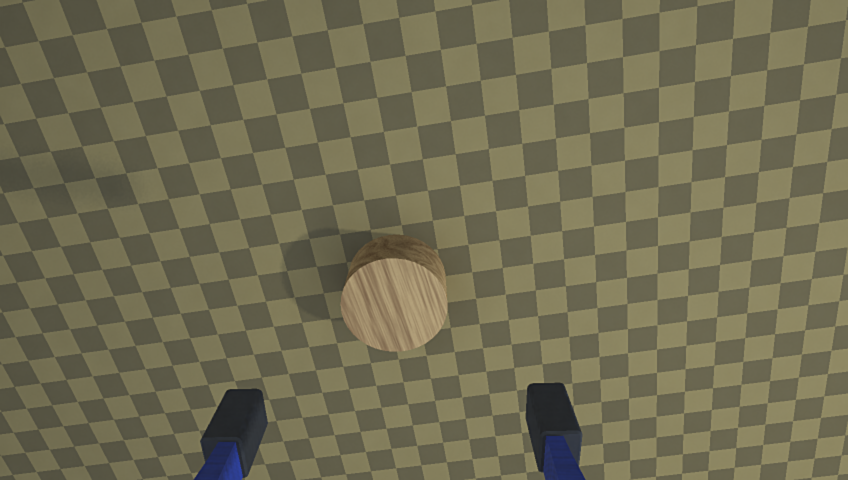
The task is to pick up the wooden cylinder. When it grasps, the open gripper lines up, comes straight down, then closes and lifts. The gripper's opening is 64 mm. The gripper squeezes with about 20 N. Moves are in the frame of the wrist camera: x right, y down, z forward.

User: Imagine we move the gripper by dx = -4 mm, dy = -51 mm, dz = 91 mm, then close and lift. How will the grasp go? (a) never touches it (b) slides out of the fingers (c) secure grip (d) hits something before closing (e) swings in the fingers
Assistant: a
